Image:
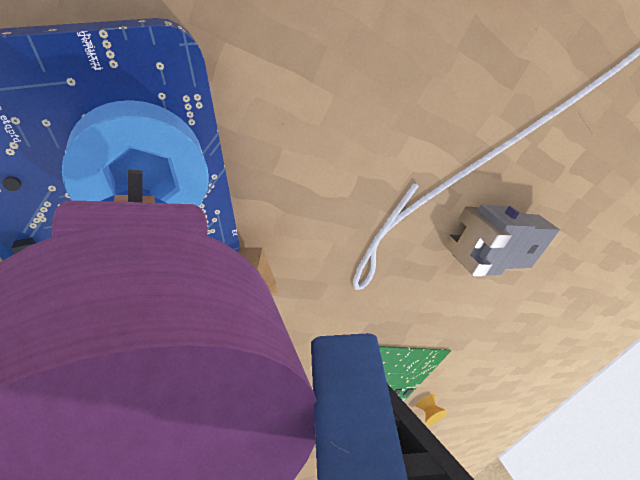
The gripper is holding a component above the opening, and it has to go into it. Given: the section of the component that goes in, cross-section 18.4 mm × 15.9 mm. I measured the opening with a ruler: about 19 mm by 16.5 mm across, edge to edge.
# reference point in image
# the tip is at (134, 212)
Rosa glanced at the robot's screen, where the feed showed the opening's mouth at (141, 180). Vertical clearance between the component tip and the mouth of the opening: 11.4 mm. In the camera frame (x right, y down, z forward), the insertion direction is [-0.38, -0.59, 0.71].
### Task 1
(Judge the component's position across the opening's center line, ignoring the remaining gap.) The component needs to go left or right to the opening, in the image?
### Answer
Right
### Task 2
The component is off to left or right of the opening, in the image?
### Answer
Left
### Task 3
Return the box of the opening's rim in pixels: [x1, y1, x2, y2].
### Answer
[103, 150, 175, 207]
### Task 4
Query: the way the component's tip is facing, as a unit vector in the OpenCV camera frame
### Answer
[-0.39, -0.53, 0.75]
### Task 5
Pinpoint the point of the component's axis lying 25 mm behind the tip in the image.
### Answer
(135, 271)
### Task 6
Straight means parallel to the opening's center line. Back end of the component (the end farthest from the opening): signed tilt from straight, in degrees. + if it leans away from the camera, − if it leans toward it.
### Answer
-4°
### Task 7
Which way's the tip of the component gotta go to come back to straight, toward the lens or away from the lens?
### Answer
Toward
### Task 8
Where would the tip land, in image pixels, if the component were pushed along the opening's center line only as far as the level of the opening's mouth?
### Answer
(133, 190)
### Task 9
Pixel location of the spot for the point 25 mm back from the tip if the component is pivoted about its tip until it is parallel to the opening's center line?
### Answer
(136, 278)
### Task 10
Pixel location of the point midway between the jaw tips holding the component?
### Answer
(152, 366)
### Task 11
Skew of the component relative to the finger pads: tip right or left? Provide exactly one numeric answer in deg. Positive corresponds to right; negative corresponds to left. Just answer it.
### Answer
-19
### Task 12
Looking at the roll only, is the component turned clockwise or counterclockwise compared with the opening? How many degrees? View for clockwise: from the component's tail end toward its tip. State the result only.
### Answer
clockwise, 17°
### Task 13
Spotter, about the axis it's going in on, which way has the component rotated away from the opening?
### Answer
Clockwise
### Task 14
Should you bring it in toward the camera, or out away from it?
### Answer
In toward the camera
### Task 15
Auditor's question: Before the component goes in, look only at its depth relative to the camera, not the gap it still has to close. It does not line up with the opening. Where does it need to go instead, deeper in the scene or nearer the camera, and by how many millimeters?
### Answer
Nearer the camera, 3.1 mm
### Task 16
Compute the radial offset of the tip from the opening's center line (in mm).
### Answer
3.6 mm
